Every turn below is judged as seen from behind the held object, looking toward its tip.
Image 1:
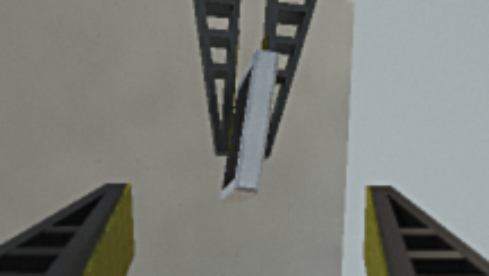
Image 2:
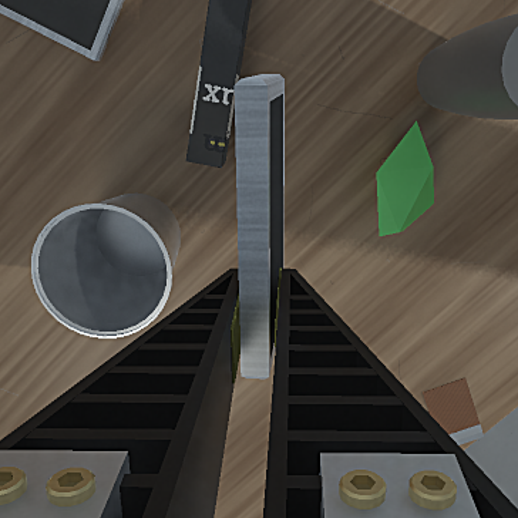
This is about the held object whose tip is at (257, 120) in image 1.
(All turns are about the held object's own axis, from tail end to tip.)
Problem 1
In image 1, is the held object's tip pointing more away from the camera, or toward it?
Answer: Toward
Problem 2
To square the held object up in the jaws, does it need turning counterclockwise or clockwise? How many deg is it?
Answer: 4 degrees clockwise
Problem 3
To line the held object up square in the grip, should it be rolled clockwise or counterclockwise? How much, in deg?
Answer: 4 degrees clockwise
